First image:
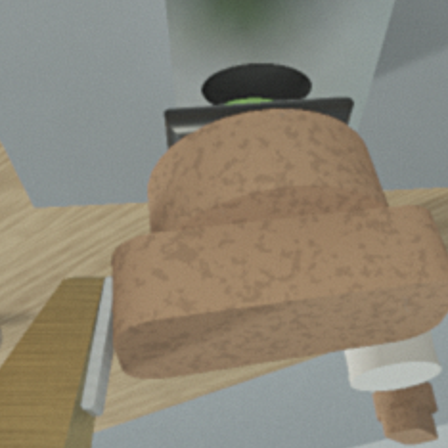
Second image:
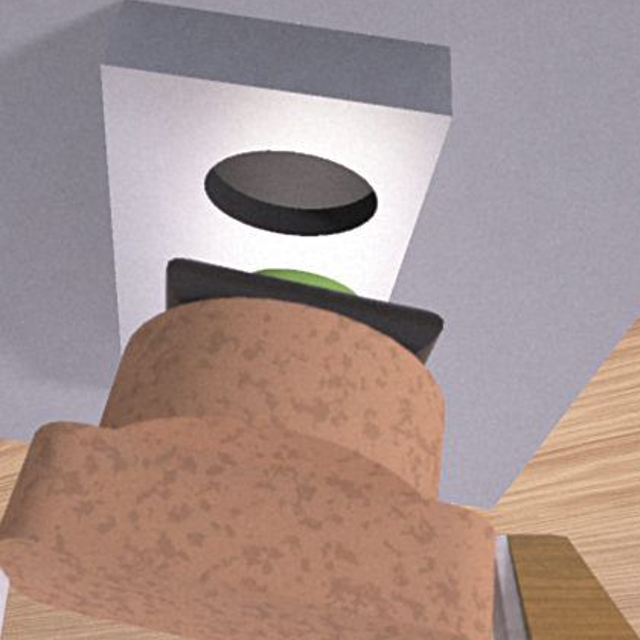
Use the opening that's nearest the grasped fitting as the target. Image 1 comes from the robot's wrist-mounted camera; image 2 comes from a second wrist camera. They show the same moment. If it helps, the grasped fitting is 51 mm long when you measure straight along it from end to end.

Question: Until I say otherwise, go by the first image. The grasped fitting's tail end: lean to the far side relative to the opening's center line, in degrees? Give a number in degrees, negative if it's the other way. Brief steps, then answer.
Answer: If it were straight, the grasped fitting would be seen about 48° from end-on
It's seen about 47° from end-on
Its tail end leans 48 - 47 = 1° to the near side, so its tip points to the far side
Answer: -1

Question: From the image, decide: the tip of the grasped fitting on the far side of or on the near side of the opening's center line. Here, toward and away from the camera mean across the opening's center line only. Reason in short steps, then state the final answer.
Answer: The first image: tip at [247, 118], opening at [257, 89]
The second image: tip at [302, 295], opening at [290, 196]
Let g be the gap along the axis, d the offset away from the first image's camera, and s the offset to the right in the first image
s ≈ -3.0 mm
In the first image it looks 6.0 mm out along the axis: 0.71 g + 0.7 d + 0.01 s = 6.0
In the second image it looks 14.2 mm out along the axis: 0.67 g - 0.74 d + 0.06 s = 14.2
Solving: g = 14.6 mm, d = -6.2 mm
Answer: Near side

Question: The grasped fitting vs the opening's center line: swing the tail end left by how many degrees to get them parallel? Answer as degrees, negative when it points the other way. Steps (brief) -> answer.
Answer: Tip at [247, 118]
50 mm back along its center line: [292, 327]
If it were straight, that would be at [270, 334]
The difference has a component of 22.9 px right
At about 5.83 px/mm, that's 22.9 / 5.83 = 3.9 mm
Its tail end leans asin(3.9 / 50) = 4° that way, so its tip points left
Answer: +4

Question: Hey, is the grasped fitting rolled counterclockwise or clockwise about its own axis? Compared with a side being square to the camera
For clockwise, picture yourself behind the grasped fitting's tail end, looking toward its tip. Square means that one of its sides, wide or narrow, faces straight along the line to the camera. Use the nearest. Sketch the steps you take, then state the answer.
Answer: Across its tip, its midline runs from [205, 121] to [288, 115]
Square to the camera, that would run from [206, 126] to [288, 109]
So it's rolled about 11° clockwise
Answer: Clockwise

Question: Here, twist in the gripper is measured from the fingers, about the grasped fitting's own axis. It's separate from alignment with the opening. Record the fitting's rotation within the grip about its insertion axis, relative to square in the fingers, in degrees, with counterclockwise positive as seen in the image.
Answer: -6°

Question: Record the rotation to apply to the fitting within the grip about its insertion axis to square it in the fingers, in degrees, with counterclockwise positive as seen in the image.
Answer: +6°

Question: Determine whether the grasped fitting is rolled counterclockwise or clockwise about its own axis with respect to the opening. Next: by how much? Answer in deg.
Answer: 1° clockwise
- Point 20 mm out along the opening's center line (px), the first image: [265, 153]
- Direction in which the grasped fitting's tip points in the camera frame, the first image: [-0.19, -0.79, 0.58]
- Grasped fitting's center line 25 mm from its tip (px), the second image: [272, 436]
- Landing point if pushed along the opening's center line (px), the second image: [309, 227]
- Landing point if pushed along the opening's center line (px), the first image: [242, 71]

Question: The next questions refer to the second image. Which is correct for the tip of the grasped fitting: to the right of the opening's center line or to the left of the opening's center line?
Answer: Right
